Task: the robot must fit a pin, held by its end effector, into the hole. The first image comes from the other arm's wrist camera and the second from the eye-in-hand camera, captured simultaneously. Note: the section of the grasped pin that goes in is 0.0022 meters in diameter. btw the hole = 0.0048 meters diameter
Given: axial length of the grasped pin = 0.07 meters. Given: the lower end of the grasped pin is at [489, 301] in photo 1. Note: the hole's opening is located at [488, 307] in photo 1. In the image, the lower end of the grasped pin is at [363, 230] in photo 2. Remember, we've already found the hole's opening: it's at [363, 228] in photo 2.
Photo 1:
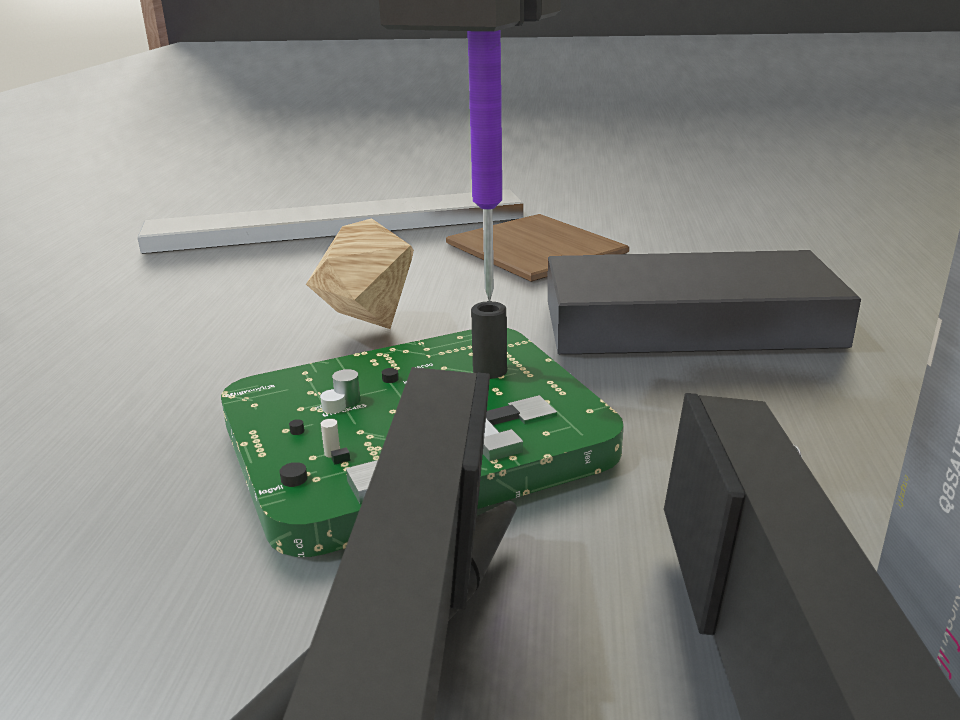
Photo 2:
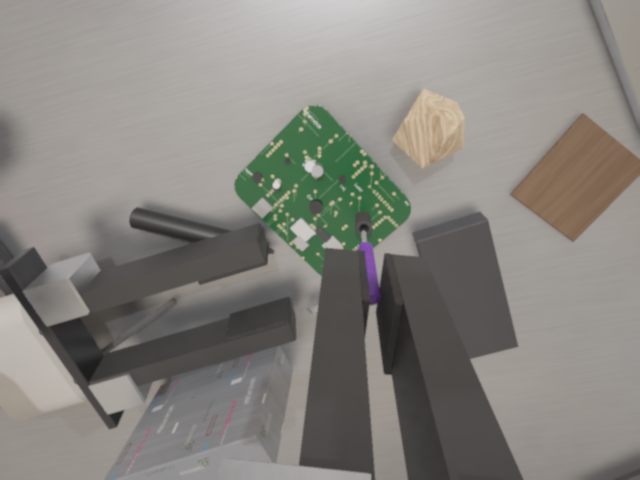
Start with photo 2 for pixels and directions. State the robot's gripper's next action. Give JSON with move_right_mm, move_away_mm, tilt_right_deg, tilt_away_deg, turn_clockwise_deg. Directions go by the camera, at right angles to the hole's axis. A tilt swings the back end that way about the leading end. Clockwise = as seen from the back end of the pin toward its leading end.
{"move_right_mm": 0.4, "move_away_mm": -0.3, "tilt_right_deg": 0, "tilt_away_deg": 0, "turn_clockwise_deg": 0}
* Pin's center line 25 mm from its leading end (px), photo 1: [487, 196]
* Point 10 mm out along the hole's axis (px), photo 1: [487, 267]
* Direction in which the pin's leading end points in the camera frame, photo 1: [0.02, 0.89, 0.45]
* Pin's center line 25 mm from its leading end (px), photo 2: [365, 249]
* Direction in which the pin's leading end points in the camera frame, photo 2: [0.06, -0.35, 0.94]
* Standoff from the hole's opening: 1.8 mm
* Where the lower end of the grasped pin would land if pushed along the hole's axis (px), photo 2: [363, 229]
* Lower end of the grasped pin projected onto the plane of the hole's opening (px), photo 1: [489, 308]
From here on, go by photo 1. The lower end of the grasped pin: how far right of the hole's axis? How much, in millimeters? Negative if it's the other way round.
+0.2
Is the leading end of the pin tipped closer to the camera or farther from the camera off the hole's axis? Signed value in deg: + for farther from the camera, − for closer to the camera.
0
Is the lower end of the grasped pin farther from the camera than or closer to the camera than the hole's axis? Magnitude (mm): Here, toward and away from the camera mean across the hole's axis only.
0.5 mm closer
